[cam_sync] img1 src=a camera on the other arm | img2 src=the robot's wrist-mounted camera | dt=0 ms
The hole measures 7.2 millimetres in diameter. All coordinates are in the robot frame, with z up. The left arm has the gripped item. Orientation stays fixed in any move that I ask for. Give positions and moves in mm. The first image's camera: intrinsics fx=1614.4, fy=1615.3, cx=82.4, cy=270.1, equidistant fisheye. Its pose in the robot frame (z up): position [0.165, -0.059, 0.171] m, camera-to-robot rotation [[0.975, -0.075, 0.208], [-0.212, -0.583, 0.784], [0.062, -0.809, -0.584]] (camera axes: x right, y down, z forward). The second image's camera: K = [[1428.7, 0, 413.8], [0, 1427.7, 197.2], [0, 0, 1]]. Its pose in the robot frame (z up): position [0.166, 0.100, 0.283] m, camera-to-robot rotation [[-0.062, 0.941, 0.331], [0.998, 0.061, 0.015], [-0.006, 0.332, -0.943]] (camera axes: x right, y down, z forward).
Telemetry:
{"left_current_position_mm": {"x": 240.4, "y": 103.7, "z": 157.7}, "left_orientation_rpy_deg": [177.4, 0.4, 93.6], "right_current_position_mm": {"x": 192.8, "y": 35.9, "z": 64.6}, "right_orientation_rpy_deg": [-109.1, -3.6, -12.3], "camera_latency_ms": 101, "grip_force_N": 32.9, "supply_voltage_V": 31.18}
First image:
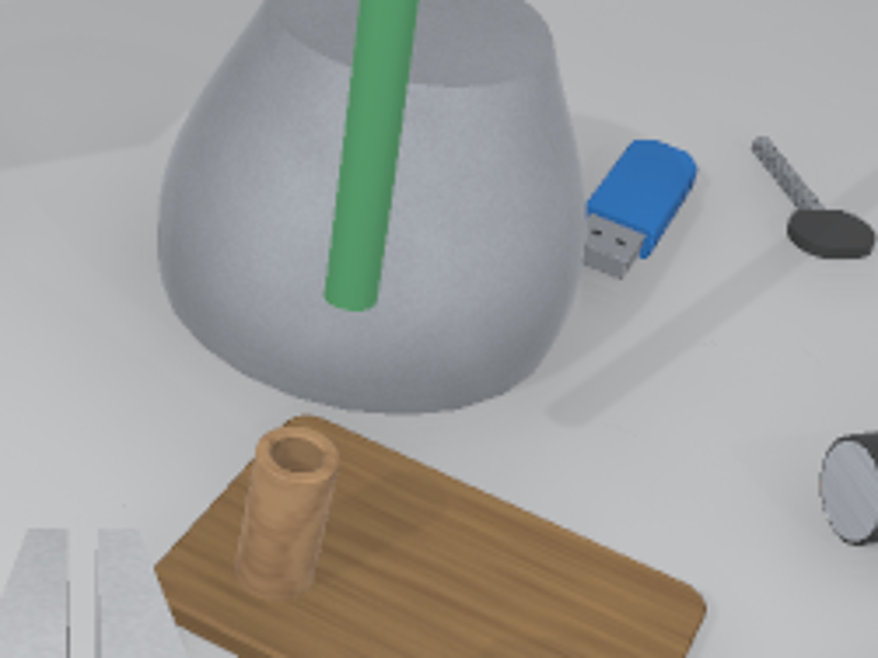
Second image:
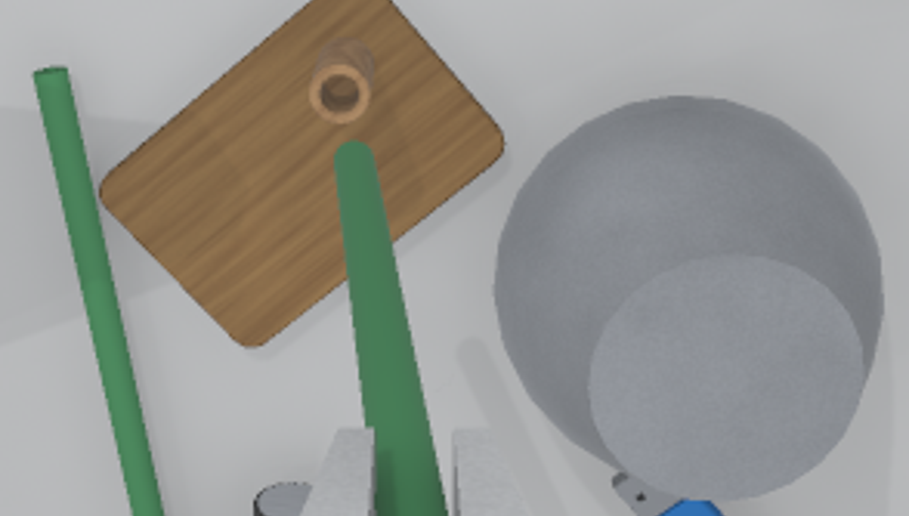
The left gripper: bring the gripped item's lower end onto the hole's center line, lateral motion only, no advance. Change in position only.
{"x": -5.0, "y": -4.0, "z": 0.0}
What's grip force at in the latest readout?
32.9 N
